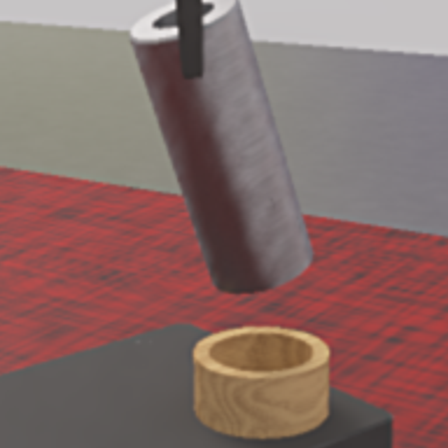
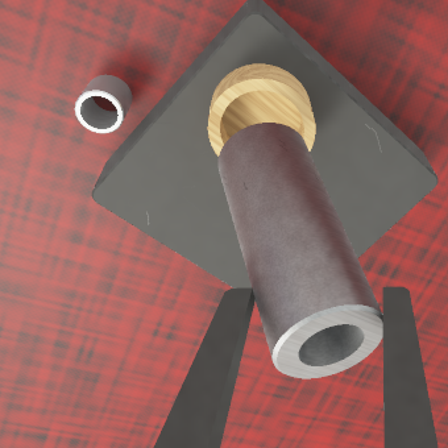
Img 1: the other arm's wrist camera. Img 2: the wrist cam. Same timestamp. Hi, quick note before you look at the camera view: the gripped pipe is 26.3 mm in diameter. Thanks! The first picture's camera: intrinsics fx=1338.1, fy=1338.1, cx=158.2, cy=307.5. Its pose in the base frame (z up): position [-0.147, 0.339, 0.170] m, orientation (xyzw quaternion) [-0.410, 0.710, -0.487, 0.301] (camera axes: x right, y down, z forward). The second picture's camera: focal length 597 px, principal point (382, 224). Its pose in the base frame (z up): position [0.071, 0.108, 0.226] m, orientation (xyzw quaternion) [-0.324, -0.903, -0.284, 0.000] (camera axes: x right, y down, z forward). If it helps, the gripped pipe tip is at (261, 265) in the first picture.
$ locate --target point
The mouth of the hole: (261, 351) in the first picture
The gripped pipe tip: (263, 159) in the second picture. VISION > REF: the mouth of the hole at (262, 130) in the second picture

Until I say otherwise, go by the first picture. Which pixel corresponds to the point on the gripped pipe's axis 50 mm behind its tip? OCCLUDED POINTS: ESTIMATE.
(204, 83)
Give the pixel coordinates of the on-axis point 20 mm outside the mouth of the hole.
(261, 277)
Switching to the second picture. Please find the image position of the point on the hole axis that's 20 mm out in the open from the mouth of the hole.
(263, 156)
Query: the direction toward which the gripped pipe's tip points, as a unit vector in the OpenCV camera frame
[-0.35, -0.69, 0.64]
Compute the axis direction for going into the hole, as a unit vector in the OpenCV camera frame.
[-0.18, -0.51, 0.84]
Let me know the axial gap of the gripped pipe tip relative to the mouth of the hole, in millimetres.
23 mm
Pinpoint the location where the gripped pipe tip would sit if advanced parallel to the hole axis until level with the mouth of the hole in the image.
(262, 129)
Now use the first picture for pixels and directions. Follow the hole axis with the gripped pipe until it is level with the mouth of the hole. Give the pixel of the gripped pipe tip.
(262, 351)
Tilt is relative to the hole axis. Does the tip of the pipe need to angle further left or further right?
Further left
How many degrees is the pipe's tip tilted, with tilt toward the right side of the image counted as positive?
15°
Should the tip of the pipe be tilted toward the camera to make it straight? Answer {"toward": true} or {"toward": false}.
{"toward": true}
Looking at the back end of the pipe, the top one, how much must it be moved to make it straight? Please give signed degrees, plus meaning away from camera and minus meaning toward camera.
+10°
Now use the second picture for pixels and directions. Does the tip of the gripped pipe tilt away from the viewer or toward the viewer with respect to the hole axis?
Toward
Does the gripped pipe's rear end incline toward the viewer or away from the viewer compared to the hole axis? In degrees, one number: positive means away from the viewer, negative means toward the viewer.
14
